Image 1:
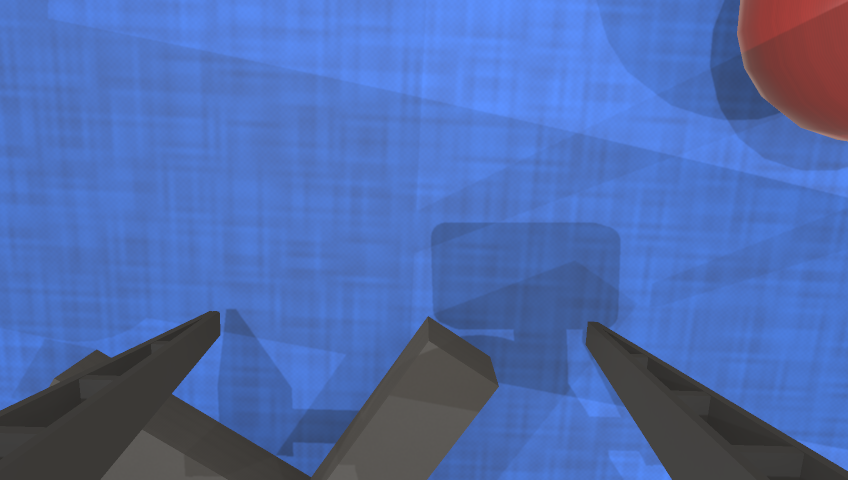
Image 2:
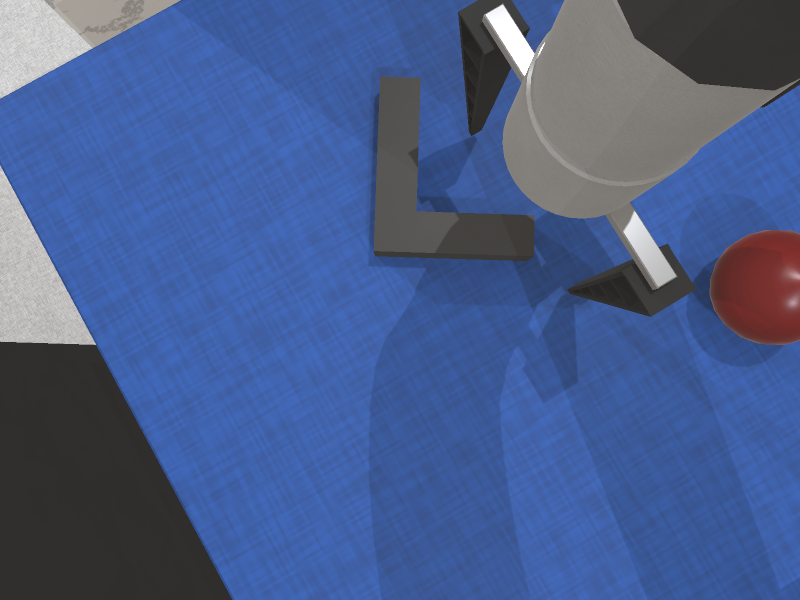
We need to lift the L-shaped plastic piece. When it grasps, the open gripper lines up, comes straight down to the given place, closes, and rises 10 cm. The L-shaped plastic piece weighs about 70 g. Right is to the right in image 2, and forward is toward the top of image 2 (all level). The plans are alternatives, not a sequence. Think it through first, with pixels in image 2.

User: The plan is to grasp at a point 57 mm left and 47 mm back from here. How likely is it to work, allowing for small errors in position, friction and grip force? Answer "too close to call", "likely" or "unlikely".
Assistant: Open fingertips: [378, 212] and [472, 369]
Their height above the table: 10 mm
Way in: a finger hits the L-shaped plastic piece at [380, 201].
Answer: unlikely

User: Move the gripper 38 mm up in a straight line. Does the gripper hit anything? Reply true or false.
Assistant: Path of the gripper's tip: [524, 209] to [537, 193]
Height above the table: 10 mm to 48 mm
Nothing is in the way.
Answer: false

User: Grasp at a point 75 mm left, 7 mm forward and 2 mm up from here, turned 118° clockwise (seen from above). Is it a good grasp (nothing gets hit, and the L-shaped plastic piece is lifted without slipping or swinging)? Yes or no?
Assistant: Open fingertips: [304, 201] and [485, 190]
Their height above the table: 12 mm
Way in: clear.
The fingers overlap it by 8 mm from their tips.
Width at the pads: 23 mm
Once gripped, the pads press on it about 5° from head-on.
Weight: about 70 g
Center of mass: [427, 195], 17 mm horizontally from the middle of where it's gripped
The pads can hold that.
Answer: Yes

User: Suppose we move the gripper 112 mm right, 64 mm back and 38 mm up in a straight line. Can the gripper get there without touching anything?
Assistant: Path of the gripper's tip: [524, 209] to [757, 315]
Height above the table: 10 mm to 48 mm
Nothing is in the way.
Answer: Yes

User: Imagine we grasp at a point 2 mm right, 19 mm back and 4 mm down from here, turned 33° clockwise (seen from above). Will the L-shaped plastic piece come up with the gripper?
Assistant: Open fingertips: [525, 332] and [528, 154]
Their height above the table: 6 mm
Way in: clear.
The fingers overlap it by 14 mm from their tips.
Width at the pads: 23 mm
Once gripped, the pads press on it head-on.
Weight: about 70 g
Center of mass: [427, 195], 64 mm horizontally from the middle of where it's gripped
The pads can hold that.
Answer: Yes.
